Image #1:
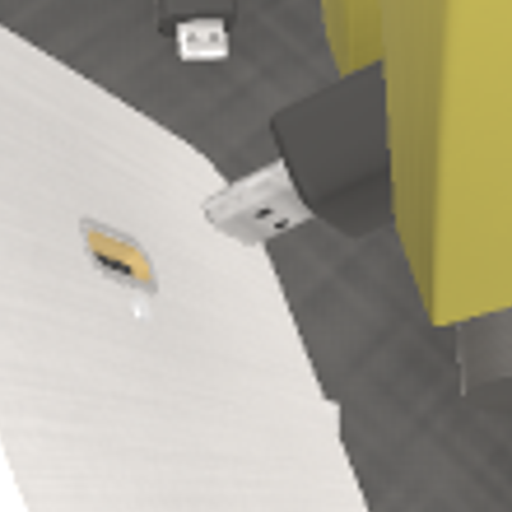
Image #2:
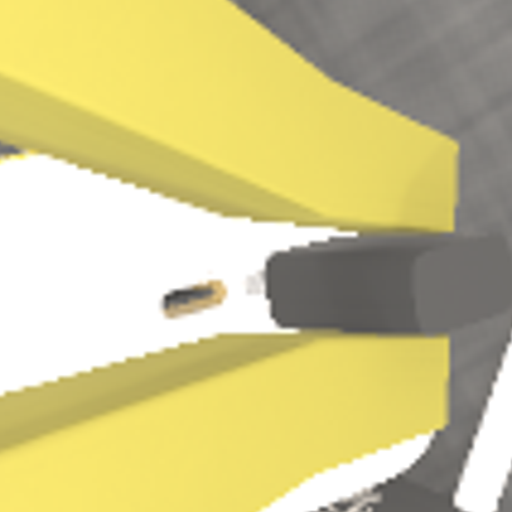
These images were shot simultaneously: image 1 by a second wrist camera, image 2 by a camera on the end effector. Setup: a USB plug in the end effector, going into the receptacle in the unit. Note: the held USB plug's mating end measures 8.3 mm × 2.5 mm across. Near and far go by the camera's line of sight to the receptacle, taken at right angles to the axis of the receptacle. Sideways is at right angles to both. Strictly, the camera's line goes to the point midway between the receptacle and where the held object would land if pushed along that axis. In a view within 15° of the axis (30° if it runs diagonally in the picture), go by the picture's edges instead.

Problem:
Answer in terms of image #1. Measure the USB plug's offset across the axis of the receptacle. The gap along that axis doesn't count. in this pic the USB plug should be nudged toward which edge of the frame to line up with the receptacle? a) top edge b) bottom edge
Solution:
a
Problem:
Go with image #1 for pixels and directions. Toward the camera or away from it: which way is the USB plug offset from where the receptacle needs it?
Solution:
Away
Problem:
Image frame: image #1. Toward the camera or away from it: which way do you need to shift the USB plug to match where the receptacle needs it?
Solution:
Toward
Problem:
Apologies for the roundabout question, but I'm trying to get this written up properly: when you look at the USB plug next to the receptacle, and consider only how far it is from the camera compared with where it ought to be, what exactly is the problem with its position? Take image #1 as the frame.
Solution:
It's too far from the camera
